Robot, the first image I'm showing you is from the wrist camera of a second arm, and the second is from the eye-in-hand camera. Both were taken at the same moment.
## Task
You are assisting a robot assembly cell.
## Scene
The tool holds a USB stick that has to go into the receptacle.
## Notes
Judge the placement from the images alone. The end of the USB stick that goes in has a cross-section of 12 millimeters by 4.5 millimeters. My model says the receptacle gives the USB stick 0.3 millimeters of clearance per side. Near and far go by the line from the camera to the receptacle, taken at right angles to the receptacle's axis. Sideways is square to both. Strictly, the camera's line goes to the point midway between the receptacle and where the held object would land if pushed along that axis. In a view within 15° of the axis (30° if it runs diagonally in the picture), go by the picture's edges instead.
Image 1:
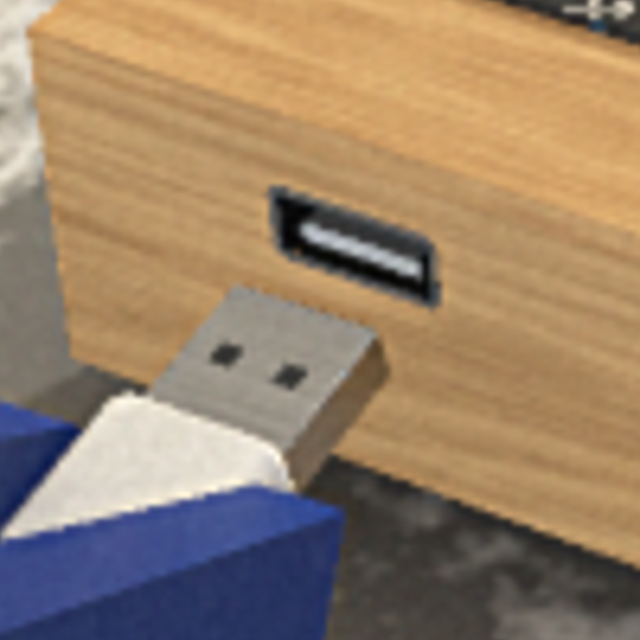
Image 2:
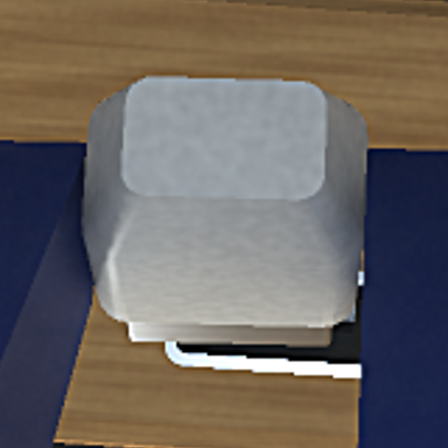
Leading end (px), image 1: (314, 327)
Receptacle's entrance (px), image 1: (353, 246)
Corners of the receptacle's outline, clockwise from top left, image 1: (275, 191), (427, 243), (432, 302), (281, 249)
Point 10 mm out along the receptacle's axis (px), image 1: (269, 330)
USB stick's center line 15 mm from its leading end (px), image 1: (184, 491)
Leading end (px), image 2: (231, 307)
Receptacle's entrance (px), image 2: (278, 318)
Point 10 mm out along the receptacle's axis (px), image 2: (274, 306)
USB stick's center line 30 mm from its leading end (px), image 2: (224, 140)
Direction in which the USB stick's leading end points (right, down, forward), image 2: [-0.04, 0.42, 0.91]
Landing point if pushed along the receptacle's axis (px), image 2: (237, 317)
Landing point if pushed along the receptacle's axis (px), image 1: (385, 256)
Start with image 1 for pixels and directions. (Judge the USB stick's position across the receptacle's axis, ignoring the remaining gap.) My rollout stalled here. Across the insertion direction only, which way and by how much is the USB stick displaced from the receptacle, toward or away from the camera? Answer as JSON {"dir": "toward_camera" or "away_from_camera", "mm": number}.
{"dir": "toward_camera", "mm": 2}
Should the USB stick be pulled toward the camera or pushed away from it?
pushed
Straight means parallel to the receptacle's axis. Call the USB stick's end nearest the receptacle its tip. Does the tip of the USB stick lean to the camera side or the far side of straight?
It leans to the camera side, by 9°.
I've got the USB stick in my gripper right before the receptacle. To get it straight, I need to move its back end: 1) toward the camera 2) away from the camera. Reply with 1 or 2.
1
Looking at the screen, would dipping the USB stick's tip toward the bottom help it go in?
Yes
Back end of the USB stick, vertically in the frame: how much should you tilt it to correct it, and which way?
6°, up
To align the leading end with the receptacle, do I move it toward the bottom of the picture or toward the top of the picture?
Up
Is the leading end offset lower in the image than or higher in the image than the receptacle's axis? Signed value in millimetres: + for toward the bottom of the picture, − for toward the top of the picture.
2
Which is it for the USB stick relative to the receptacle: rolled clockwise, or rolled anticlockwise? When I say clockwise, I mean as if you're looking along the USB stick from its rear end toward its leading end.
Anticlockwise
